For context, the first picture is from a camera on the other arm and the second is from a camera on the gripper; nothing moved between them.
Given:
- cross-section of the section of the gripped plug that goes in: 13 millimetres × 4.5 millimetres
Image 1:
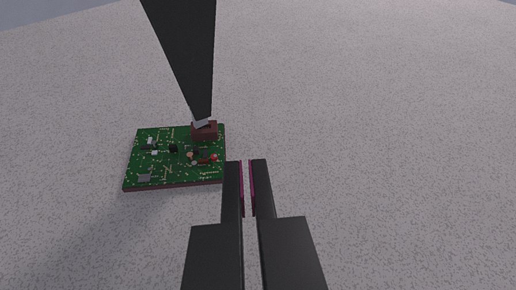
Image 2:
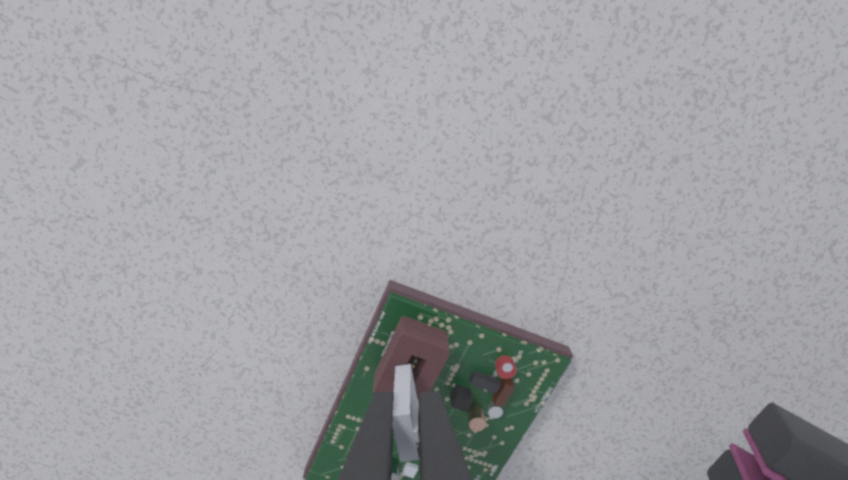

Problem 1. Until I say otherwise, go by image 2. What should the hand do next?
Swing the gripped plug's rear end 3° to the far side, pivoting on its tip. Twist it 32° clockwise, as seen from its rear end. Shift the gripped plug 1.2 mm right and 1.7 mm to the near side. Then push it straight in.
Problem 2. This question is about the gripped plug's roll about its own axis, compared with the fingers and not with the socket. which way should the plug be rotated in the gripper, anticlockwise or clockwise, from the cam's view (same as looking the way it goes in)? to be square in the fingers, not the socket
clockwise
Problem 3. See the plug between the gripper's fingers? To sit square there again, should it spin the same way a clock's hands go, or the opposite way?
It should spin the same way as a clock's hands, by 10°.
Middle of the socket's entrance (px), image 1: [203, 126]
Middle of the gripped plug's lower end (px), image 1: [201, 125]
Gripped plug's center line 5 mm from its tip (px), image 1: [200, 121]
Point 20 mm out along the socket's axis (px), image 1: [200, 111]
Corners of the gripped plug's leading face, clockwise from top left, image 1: [193, 126], [206, 120], [208, 123], [196, 129]
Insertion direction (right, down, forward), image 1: [-0.03, 0.62, 0.78]
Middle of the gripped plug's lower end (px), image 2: [406, 383]
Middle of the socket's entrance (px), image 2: [410, 374]
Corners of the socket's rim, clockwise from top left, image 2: [411, 354], [426, 360], [409, 393], [394, 388]
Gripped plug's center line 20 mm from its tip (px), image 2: [405, 426]
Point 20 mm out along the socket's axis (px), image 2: [410, 419]
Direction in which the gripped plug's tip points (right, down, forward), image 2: [0.00, -0.33, 0.94]
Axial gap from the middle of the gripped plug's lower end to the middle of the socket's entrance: 2.1 mm
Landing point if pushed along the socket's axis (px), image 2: [406, 379]
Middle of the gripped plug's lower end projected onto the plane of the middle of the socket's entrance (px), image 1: [201, 126]
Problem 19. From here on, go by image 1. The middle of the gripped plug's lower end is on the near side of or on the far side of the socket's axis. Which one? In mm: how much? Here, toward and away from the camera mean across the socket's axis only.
Far side, 0.8 mm
